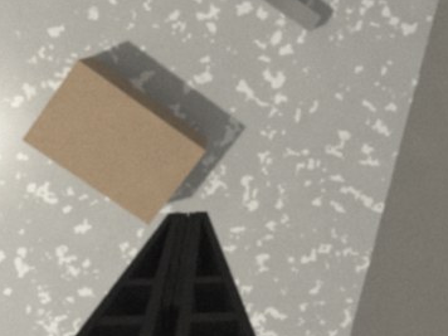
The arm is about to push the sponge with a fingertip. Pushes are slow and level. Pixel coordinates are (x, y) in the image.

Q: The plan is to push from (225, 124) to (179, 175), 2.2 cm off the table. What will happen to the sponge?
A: It slides, and turns clockwise by about 25° (seen from above).
